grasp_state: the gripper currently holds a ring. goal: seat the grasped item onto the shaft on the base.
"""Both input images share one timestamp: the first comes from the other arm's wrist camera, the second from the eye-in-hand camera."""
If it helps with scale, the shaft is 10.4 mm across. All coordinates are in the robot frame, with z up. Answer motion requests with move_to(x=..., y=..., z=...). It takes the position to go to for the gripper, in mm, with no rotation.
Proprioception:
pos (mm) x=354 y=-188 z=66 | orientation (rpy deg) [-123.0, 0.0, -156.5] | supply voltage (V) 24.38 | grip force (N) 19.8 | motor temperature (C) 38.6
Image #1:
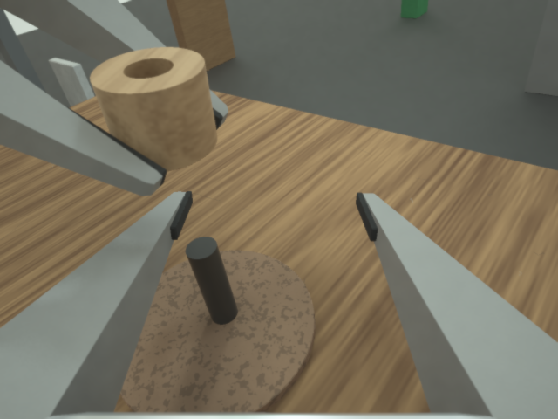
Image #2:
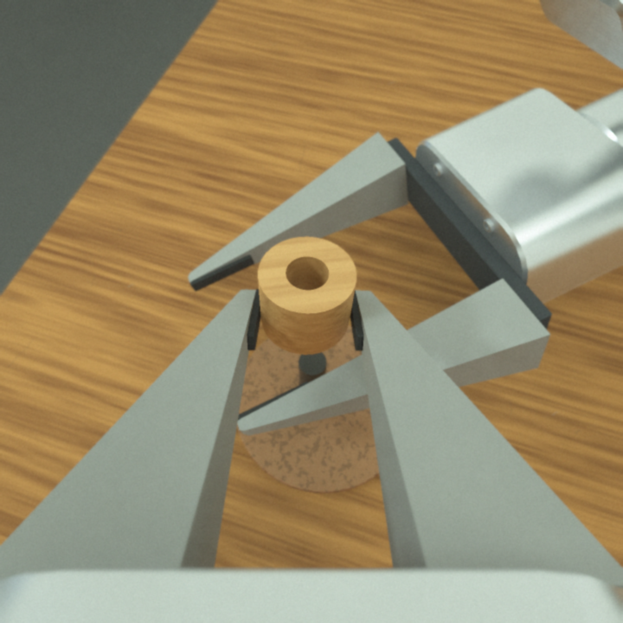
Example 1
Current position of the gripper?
x=354 y=-188 z=66

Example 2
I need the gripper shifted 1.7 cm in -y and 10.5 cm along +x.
move_to(x=459, y=-205, z=66)

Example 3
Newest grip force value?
19.8 N
